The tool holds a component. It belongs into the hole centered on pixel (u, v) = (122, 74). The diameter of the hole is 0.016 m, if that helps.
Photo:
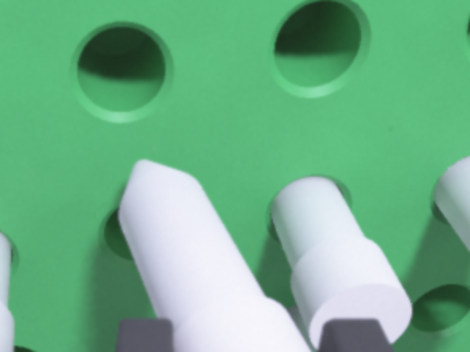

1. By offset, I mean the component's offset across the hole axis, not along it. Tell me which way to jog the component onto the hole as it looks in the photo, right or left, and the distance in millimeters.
Left, 0.7 millimeters
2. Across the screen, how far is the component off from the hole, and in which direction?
0.7 mm to the right
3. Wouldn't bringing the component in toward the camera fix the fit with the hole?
Yes
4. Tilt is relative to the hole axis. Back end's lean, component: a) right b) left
a
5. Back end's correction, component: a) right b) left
b
